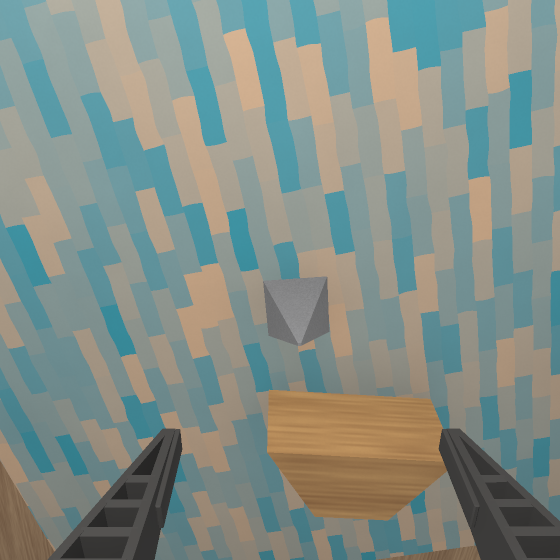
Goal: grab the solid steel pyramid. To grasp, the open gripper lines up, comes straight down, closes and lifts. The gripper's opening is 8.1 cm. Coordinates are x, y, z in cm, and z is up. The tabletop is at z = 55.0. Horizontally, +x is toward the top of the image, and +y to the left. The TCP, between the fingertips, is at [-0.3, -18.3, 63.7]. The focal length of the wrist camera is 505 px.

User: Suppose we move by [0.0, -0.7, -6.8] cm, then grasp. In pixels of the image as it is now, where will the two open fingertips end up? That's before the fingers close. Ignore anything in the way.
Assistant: [225, 328] and [412, 328]

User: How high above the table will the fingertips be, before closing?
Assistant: 2.0 cm

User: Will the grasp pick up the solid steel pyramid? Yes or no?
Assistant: Yes

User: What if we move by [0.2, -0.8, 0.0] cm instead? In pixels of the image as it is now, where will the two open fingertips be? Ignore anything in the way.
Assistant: [208, 434] and [467, 434]

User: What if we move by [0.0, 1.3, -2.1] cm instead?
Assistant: [153, 395] and [384, 395]

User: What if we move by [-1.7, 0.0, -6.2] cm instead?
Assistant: [209, 367] and [393, 367]
